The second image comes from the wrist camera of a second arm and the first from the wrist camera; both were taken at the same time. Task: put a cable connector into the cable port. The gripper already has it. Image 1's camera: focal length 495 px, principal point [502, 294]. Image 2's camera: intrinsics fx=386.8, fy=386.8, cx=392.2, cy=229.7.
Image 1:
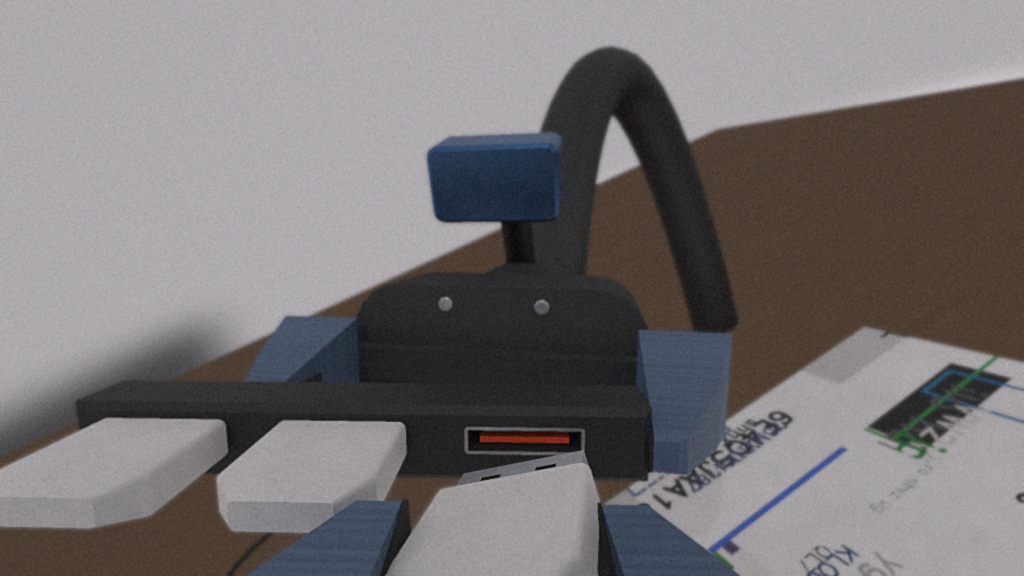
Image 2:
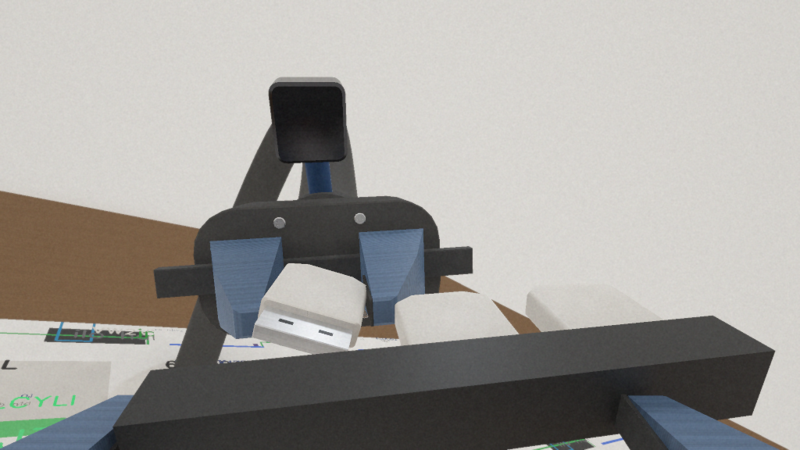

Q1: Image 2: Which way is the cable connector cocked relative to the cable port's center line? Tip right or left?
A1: Left
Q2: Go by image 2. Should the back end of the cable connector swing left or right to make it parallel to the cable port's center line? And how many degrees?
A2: Left, 10.3 deg
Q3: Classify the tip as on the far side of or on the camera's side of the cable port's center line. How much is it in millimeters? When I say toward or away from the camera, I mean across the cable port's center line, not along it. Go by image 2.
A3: 0 mm
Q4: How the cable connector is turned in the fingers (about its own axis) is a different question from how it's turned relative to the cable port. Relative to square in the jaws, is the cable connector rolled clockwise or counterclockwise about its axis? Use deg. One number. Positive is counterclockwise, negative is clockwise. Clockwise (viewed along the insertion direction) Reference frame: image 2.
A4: +17.6
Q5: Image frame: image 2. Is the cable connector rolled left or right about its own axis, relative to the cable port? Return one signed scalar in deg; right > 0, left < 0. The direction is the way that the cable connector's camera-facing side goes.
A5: +17.5
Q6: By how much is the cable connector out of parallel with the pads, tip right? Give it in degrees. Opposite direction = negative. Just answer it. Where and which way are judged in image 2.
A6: -11.0
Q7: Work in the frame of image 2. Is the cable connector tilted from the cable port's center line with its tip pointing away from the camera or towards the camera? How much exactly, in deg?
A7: Away, 2.4 deg
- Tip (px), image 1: [525, 472]
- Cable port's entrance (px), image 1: [524, 441]
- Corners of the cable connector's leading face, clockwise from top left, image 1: [463, 472], [583, 449], [590, 471], [470, 493]
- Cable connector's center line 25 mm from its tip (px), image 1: [495, 557]
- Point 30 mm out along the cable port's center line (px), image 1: [526, 525]
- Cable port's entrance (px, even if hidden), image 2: [295, 380]
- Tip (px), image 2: [299, 344]
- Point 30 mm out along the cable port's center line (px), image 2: [304, 310]
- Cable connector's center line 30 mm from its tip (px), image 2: [324, 288]
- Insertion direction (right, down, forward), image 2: [0.15, 0.32, -0.94]
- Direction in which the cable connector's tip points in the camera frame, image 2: [-0.04, 0.33, -0.94]
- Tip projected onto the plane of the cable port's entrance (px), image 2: [295, 380]
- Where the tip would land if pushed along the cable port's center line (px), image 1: [524, 441]
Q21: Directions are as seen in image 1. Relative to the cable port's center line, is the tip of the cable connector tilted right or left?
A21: Right
